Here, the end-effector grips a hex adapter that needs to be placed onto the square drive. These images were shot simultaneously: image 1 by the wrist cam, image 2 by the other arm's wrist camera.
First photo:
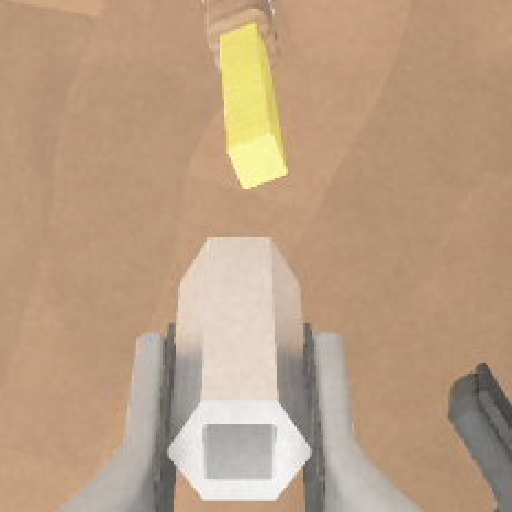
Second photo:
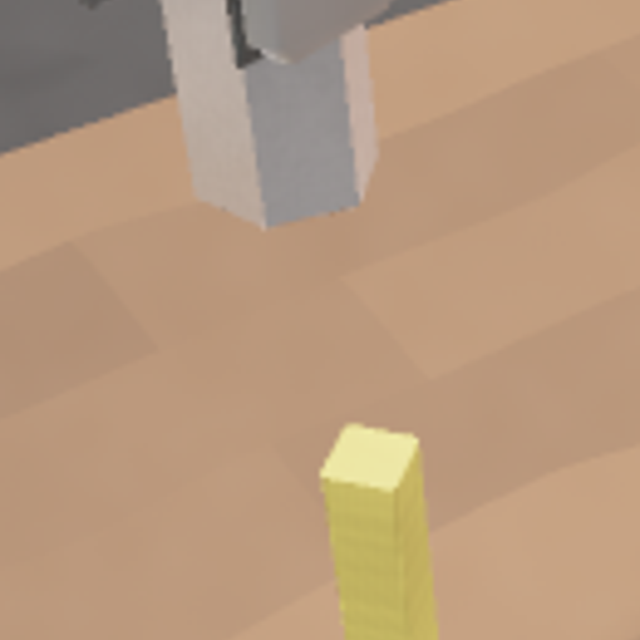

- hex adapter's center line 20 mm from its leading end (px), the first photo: [239, 384]
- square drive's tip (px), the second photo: [370, 457]
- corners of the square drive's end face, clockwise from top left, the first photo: [226, 149], [271, 132], [287, 173], [243, 190]
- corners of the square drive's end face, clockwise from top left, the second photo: [346, 424], [420, 437], [394, 490], [319, 476]
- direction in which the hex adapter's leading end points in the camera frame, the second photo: [0.00, 0.76, 0.66]
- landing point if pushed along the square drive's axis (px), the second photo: [326, 447]
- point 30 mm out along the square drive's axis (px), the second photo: [332, 150]
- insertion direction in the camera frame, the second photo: [-0.01, 0.71, 0.70]
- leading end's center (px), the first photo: [239, 282]
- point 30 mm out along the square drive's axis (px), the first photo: [272, 288]

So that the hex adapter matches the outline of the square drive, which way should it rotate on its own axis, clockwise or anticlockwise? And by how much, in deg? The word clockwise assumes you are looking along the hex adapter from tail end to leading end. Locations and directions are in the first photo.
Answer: 21° anticlockwise

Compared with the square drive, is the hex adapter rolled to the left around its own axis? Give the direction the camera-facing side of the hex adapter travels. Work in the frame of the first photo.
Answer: no

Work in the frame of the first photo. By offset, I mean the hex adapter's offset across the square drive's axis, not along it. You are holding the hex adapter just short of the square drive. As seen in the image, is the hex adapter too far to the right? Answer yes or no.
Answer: No

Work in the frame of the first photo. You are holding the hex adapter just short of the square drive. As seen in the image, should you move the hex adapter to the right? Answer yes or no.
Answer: Yes
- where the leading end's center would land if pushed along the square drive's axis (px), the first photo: [230, 170]

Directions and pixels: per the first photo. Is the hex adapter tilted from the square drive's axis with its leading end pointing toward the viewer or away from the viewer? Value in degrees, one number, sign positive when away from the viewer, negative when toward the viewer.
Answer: 3
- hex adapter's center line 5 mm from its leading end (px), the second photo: [280, 118]
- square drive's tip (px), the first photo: [257, 161]
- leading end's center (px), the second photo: [288, 178]

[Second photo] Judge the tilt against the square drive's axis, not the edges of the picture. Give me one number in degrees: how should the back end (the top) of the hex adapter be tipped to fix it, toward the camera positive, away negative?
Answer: +4°

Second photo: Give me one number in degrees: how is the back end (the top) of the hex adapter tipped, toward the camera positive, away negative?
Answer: -4°
